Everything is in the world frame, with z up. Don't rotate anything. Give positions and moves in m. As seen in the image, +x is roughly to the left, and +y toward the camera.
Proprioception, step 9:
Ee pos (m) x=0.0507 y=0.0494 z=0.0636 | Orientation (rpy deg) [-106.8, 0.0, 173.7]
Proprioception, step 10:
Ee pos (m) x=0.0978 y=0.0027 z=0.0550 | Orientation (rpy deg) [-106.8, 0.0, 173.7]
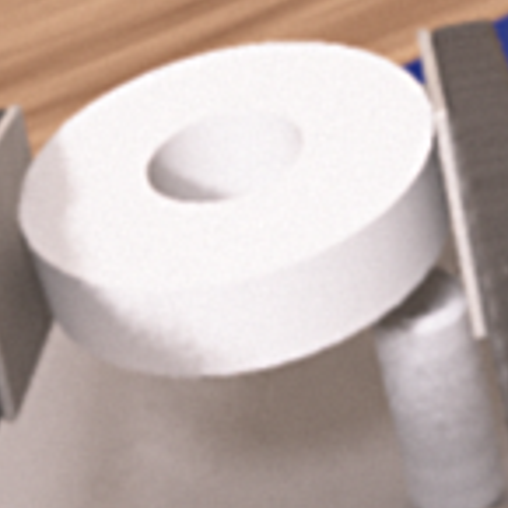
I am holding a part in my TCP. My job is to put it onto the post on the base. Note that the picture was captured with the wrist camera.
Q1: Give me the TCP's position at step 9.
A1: x=0.0507 y=0.0494 z=0.0636

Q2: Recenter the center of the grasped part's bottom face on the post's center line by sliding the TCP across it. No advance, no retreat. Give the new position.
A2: x=0.0848 y=0.0032 z=0.0550
